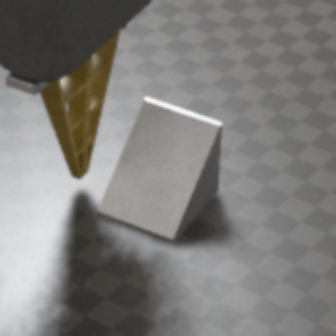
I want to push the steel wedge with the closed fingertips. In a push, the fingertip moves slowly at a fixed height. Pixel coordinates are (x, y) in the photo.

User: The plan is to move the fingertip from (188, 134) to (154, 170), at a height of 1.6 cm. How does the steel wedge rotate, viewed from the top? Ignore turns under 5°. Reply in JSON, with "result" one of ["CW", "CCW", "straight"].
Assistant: {"result": "CCW"}
